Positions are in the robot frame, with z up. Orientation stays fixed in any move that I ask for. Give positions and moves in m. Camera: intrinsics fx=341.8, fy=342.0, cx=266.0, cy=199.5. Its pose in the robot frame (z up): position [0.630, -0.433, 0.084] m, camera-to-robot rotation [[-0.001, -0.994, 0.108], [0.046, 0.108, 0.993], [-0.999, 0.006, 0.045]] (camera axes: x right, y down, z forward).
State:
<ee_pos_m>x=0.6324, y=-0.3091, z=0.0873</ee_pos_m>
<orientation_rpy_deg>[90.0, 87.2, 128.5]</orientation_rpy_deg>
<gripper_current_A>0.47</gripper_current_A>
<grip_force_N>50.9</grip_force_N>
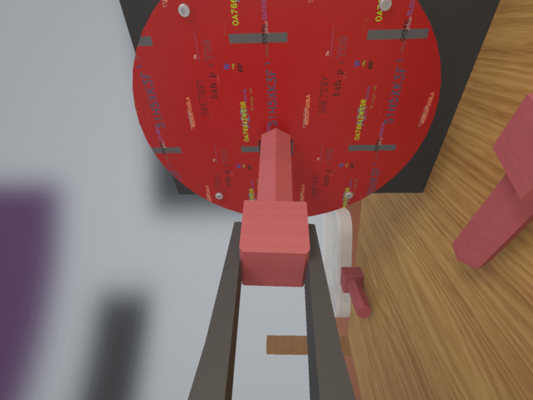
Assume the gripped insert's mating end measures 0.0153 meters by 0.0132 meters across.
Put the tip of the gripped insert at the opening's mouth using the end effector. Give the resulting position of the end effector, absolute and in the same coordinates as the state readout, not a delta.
x=0.6306, y=-0.3030, z=0.0873

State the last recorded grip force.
50.9 N
